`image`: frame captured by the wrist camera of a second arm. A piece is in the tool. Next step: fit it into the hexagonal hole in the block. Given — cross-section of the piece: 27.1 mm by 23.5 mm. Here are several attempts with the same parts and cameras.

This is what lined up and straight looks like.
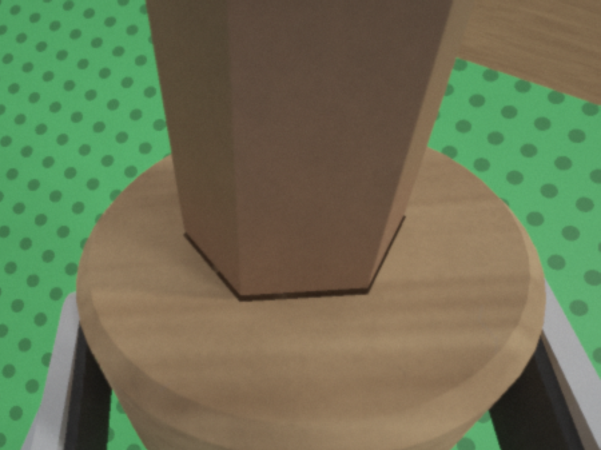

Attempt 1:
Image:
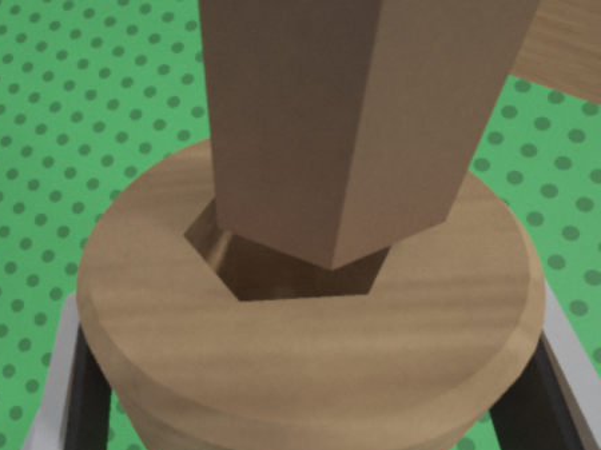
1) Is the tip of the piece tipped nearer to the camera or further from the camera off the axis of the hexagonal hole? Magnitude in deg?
0°

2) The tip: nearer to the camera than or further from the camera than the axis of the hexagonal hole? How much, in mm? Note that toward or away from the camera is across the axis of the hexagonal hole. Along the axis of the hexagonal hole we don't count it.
1.1 mm further

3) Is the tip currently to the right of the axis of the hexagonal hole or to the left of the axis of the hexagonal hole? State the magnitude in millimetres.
3.2 mm right

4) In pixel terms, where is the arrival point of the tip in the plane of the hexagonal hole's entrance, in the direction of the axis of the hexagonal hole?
(317, 221)

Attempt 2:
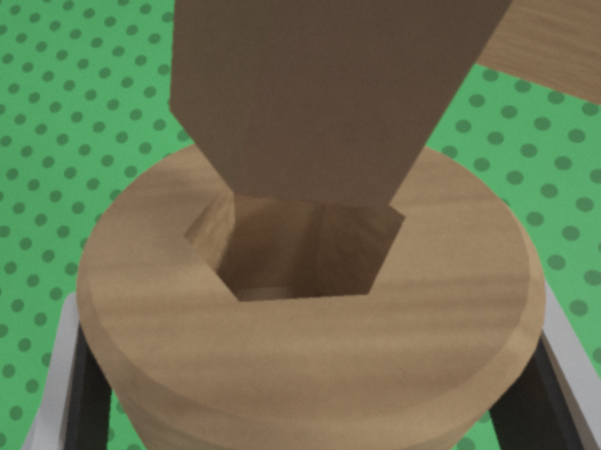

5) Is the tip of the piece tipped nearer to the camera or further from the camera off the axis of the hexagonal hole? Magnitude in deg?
2° further

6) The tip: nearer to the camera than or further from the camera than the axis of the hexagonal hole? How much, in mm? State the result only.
0.0 mm

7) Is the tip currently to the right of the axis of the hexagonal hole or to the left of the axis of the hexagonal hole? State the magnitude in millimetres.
0.0 mm

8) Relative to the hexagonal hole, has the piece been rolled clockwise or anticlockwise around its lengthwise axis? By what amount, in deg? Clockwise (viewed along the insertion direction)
2° clockwise

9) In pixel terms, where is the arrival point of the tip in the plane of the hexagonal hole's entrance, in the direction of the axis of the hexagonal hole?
(290, 226)

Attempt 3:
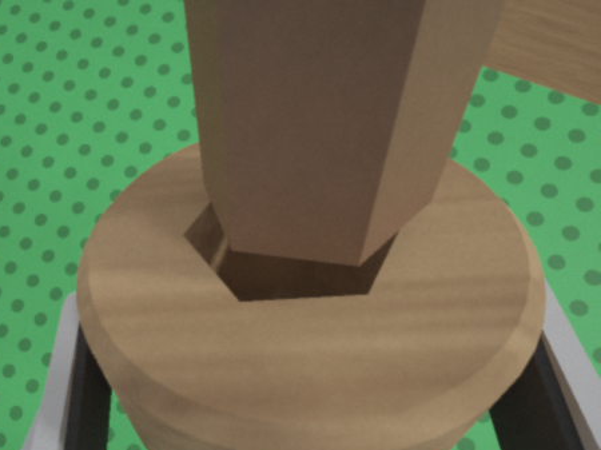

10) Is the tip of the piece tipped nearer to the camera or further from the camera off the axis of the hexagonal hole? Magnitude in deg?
1° nearer

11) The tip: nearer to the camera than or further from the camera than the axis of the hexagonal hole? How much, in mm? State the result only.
2.3 mm further

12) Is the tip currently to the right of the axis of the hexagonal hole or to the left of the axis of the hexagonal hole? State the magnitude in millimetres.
1.8 mm right

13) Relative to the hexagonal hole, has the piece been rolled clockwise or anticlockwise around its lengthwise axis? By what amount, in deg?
16° clockwise

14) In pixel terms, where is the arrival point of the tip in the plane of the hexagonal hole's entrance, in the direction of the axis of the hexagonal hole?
(306, 214)
